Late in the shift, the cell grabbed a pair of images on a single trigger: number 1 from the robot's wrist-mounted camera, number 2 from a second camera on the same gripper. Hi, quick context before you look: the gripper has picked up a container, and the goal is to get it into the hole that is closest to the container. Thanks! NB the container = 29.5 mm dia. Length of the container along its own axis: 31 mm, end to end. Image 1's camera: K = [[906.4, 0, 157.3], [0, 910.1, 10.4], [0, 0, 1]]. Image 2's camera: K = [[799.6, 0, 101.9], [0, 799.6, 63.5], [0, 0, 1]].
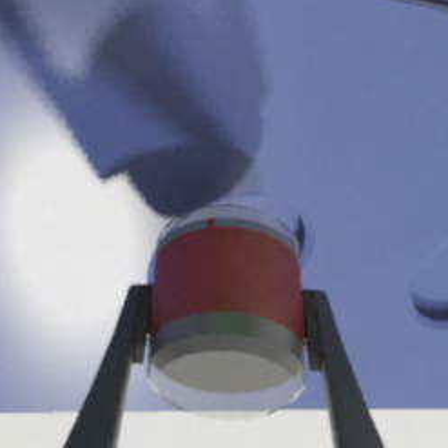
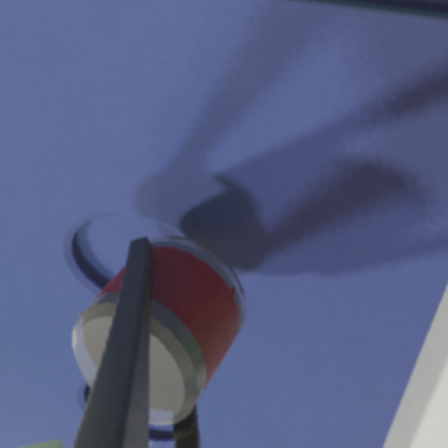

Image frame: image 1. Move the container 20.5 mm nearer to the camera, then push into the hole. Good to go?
No. That move goes the wrong way. Tilt the container's tail end 21 deg to the right, pivoting on its leading end. Move the container 20.5 mm further from the camera. Then slide it straight in.
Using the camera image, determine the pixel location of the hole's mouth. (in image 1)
(232, 259)
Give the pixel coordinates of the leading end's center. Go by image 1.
(227, 242)
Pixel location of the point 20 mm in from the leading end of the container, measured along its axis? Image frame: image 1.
(226, 330)
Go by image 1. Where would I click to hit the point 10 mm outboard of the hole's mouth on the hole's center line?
(247, 292)
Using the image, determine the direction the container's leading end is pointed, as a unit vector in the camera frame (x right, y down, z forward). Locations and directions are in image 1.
[0.07, -0.65, 0.76]
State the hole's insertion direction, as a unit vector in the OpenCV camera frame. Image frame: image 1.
[-0.26, -0.52, 0.81]
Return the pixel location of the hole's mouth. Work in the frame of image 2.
(137, 266)
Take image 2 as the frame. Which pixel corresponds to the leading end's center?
(190, 286)
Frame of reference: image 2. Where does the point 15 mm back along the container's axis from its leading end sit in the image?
(162, 324)
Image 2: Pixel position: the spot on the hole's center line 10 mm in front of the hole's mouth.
(127, 298)
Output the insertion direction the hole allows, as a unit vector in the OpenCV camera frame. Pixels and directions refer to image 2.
[0.28, -0.61, 0.75]
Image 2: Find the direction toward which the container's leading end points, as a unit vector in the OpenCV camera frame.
[0.50, -0.33, 0.80]
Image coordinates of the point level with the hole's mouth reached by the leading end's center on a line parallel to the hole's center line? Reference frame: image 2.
(200, 248)
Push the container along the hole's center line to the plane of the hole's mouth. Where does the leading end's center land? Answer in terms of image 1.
(209, 203)
